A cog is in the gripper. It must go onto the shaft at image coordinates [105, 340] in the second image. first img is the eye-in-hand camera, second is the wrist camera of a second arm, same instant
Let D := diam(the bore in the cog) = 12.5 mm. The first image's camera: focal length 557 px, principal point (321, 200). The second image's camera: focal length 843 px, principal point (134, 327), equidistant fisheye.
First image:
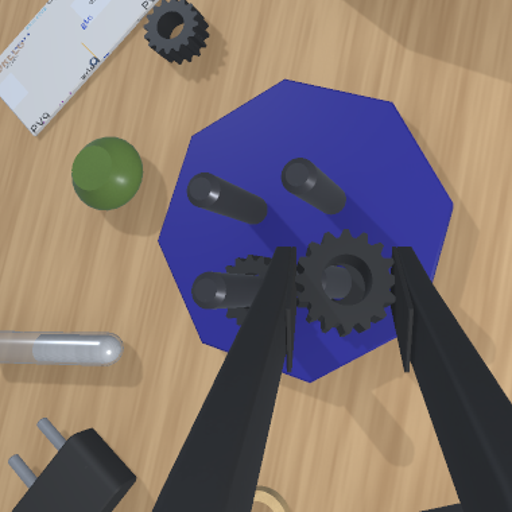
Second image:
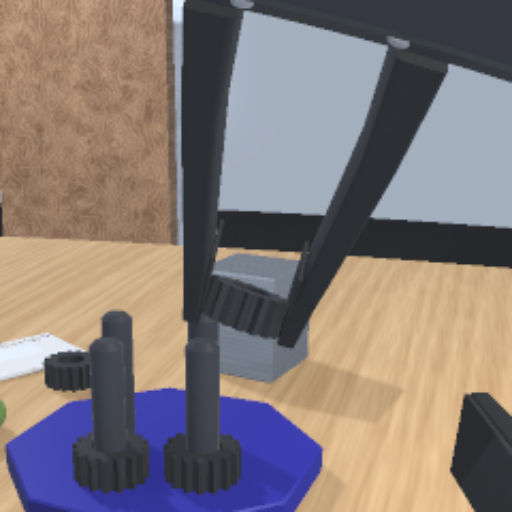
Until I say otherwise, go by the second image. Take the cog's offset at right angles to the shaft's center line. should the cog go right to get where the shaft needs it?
no

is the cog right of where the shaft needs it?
yes

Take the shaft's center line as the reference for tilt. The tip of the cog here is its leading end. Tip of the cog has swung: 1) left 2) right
1

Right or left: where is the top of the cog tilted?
right

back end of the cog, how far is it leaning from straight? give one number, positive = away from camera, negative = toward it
+6.1°

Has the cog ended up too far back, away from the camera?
No
